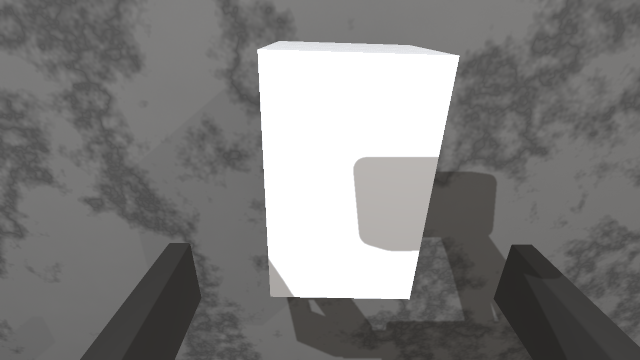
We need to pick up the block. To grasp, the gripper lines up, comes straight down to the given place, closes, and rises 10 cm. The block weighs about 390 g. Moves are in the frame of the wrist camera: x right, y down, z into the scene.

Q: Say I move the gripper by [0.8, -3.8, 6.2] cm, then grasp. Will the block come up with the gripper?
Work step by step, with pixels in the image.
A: Open fingertips: [260, 160] and [448, 162]
Their height above the table: 2.4 cm
Way in: clear.
The fingers overlap it by 3.8 cm from their tips.
Width at the pads: 6.4 cm
Once gripped, the pads press on it head-on.
Weight: about 390 g
Center of mass: [342, 166], 0.1 cm horizontally from the middle of where it's gripped
The pads can hold that.
Answer: Yes.

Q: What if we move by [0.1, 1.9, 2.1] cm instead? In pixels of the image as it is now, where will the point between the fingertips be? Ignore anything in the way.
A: [346, 306]

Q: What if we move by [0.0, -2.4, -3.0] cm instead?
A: [362, 200]
